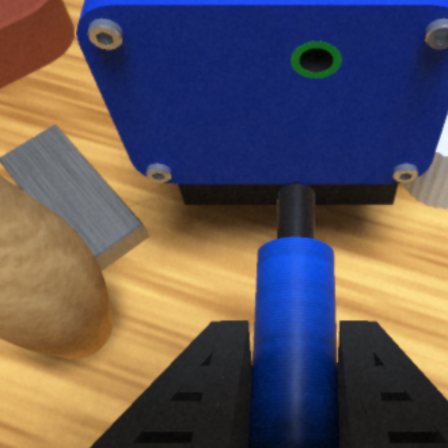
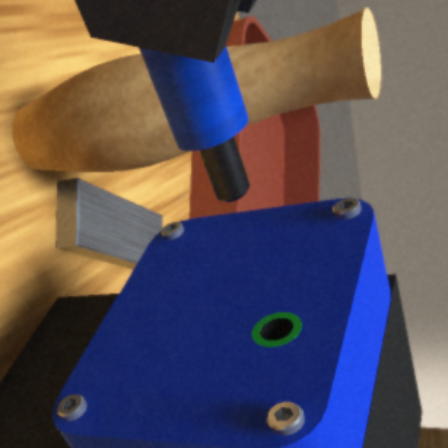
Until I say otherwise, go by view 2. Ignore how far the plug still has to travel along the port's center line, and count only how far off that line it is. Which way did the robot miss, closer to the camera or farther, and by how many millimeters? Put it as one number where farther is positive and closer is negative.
+3.2 mm
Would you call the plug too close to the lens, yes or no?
No
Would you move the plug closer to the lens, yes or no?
Yes
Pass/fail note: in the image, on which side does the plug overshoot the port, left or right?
Right
